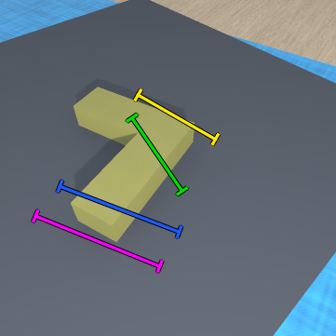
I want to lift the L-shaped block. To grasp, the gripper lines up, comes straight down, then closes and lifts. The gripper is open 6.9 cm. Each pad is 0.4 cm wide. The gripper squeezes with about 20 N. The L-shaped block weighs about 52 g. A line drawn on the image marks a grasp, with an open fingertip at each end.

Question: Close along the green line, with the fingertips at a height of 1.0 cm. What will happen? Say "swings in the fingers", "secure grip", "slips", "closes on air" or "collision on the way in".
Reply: collision on the way in
